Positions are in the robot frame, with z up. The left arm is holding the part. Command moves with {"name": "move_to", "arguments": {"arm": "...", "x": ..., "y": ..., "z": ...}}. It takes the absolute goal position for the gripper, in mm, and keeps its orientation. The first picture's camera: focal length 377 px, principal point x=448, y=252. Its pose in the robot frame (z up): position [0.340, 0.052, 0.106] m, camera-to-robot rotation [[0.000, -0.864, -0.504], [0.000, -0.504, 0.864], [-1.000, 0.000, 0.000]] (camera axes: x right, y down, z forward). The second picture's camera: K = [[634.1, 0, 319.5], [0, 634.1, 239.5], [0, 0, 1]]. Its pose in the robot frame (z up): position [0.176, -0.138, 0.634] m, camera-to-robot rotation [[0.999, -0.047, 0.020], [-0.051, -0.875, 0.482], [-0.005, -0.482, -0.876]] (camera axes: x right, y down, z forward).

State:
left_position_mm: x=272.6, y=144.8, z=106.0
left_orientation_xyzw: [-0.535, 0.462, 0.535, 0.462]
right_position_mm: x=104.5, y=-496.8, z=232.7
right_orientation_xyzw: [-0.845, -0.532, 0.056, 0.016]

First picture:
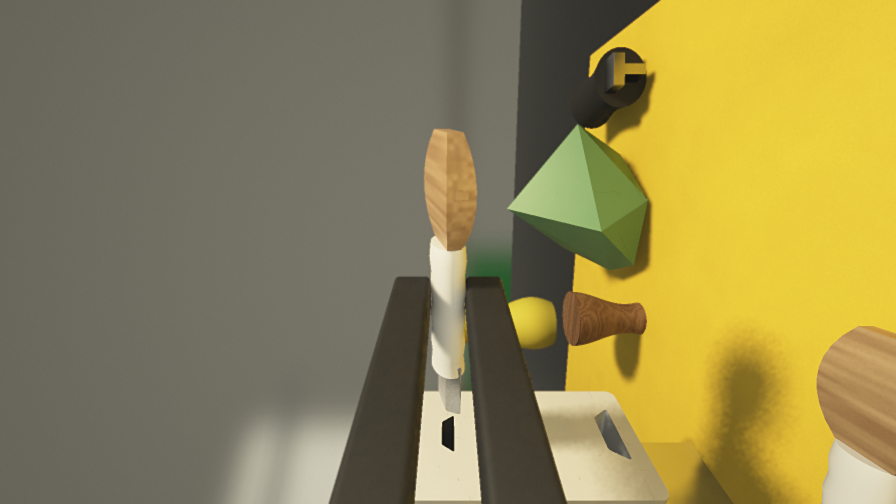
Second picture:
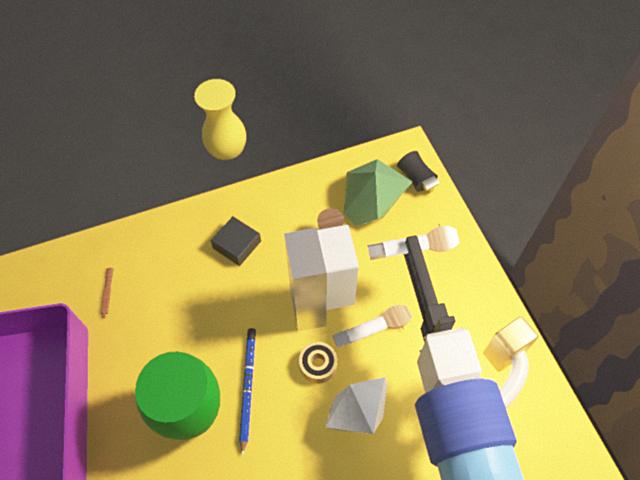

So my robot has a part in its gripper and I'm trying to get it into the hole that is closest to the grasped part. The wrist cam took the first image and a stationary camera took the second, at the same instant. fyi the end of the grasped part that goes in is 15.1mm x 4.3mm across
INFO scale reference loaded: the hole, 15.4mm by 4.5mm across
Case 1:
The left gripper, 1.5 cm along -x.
{"name": "move_to", "arguments": {"arm": "left", "x": 257.6, "y": 144.8, "z": 106.0}}
